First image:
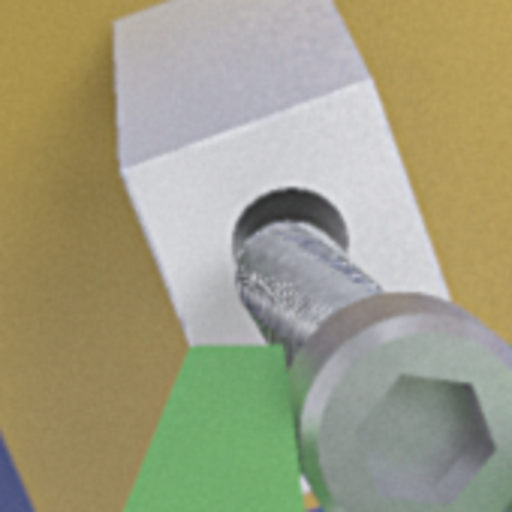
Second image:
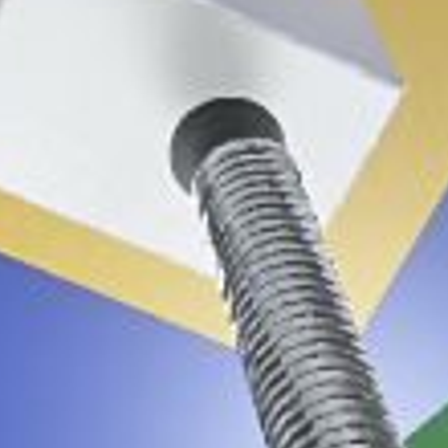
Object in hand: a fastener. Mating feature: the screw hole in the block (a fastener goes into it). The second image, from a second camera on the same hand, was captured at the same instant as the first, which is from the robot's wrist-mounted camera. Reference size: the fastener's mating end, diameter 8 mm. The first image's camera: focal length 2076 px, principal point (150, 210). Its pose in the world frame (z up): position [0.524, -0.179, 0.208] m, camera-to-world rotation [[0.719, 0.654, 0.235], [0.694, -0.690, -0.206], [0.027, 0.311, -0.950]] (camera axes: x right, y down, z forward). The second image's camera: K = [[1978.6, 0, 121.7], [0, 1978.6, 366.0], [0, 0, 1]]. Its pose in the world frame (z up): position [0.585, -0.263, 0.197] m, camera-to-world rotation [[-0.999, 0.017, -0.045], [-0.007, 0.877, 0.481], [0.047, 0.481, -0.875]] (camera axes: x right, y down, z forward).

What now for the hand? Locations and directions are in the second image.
Swing the fastener's tail end 2° to the left and 10° toward the viewer, pivoting on its tip. Move the fastener 0.7 mm to the left. Then push it straight in.
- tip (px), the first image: (287, 273)
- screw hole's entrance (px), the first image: (290, 243)
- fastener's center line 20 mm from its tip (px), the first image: (331, 326)
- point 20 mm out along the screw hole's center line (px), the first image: (317, 341)
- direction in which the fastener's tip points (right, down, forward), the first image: [-0.08, -0.14, 0.99]
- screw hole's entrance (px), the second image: (227, 152)
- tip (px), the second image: (244, 181)
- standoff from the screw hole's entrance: 6.7 mm
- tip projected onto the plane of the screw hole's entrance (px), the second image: (235, 145)
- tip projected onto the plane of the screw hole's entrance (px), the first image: (279, 243)
